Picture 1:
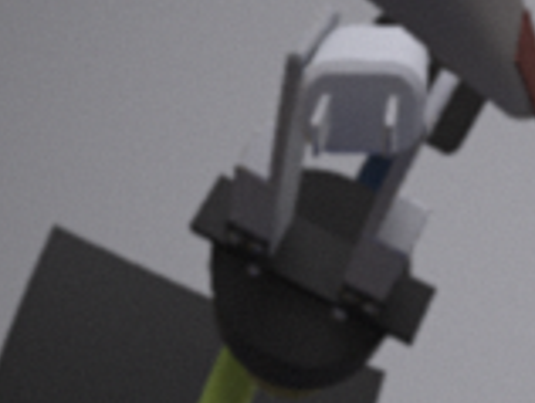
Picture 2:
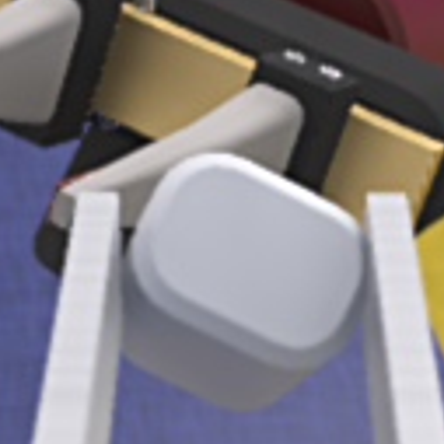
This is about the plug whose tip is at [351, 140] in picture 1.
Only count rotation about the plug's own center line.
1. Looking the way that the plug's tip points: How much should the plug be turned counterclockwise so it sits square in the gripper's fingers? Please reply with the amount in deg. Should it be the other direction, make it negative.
25

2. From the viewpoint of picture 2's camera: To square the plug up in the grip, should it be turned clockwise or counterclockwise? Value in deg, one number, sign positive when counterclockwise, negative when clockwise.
25

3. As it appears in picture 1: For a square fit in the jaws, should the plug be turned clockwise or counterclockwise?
Clockwise

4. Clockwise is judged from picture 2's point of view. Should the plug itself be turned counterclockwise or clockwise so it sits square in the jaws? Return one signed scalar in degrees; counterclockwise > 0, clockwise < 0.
25
